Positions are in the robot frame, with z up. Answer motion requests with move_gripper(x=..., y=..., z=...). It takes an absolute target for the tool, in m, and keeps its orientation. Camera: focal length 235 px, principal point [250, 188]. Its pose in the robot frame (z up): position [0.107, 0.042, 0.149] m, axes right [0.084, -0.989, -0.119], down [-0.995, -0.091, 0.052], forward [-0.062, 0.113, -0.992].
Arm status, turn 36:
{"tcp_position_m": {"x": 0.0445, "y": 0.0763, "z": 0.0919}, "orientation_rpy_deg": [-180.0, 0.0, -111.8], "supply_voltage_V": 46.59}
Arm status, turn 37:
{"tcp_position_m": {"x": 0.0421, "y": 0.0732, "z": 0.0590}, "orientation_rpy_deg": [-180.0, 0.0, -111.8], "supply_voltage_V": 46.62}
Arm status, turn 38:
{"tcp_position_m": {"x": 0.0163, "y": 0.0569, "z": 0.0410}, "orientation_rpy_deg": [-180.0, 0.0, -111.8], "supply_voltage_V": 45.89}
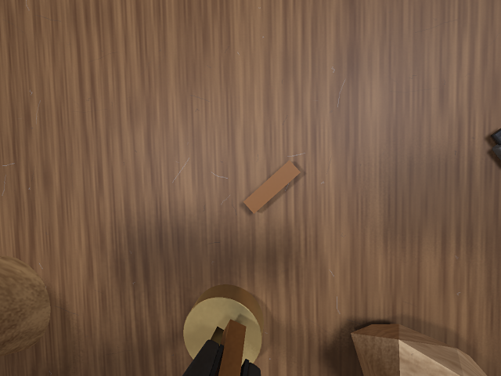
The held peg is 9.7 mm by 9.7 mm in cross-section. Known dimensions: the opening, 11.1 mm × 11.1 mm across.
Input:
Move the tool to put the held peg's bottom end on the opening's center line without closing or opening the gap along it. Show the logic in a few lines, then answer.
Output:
Now at {"x": 0.0163, "y": 0.0569, "z": 0.0410}
Move by {"x": -0.0126, "y": 0.0085, "z": 0.0000}
x: 0.0163 - 0.0126 = 0.0037
y: 0.0569 + 0.0085 = 0.0654
z: 0.0410 + 0.0000 = 0.0410
So: move_gripper(x=0.0037, y=0.0654, z=0.0410)
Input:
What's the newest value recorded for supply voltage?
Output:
45.89 V
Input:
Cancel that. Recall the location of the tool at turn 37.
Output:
{"x": 0.0421, "y": 0.0732, "z": 0.0590}
